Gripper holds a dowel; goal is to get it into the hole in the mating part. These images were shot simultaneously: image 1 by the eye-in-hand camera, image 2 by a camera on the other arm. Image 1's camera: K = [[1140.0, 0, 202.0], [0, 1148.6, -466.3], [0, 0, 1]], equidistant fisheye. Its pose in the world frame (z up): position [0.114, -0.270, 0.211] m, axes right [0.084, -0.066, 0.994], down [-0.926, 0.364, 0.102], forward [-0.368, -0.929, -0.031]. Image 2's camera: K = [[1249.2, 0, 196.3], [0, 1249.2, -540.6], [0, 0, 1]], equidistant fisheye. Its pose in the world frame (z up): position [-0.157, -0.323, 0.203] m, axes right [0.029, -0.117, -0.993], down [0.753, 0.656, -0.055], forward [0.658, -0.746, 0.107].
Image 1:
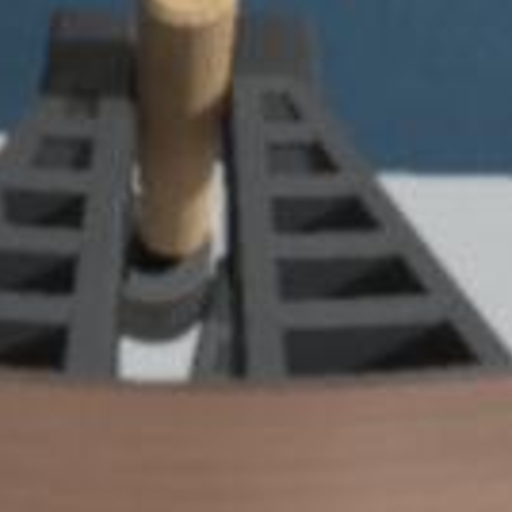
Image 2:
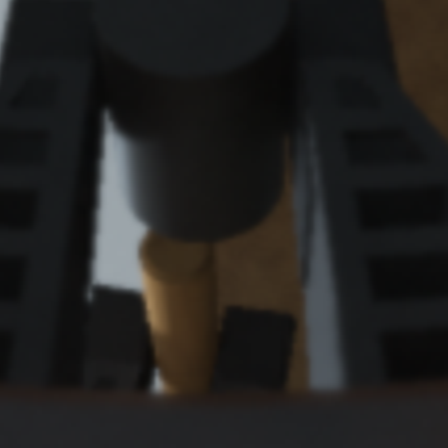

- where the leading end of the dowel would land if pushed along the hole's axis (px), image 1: (173, 256)
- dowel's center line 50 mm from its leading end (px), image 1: (184, 29)
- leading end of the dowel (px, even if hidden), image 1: (173, 226)
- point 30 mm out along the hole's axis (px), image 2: (210, 300)
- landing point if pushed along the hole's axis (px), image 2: (170, 185)
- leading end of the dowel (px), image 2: (176, 248)
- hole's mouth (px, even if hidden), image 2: (202, 176)

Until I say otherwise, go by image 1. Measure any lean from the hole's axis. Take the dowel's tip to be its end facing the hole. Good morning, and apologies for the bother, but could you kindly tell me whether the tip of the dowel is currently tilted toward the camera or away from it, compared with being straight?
Toward
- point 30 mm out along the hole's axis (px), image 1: (147, 172)

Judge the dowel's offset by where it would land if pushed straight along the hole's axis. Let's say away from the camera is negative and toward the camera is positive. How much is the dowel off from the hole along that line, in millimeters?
+1.8 mm

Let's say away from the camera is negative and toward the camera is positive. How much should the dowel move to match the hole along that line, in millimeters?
-1.8 mm

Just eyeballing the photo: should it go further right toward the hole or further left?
It should go further left.

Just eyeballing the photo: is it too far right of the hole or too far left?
It's too far right.
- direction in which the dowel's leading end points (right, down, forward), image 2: [-0.03, -0.88, -0.48]
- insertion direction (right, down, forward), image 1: [-0.02, 0.79, 0.61]
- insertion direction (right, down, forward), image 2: [-0.03, -0.91, -0.42]
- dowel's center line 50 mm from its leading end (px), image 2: (191, 385)
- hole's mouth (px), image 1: (150, 245)

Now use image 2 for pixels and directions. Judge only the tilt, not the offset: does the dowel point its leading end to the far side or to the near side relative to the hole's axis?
near side

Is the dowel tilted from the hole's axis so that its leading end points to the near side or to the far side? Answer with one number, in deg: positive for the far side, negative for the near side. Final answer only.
-3.9
